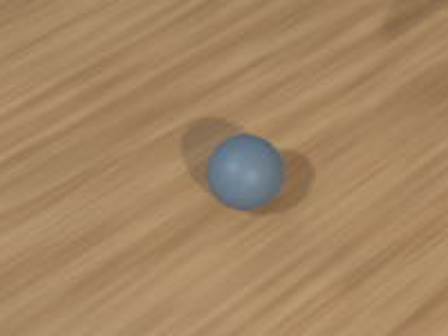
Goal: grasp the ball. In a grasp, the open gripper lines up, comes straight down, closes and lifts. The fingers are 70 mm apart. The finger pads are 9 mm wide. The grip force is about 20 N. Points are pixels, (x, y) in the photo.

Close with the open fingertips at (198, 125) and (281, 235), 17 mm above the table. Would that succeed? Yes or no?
Yes
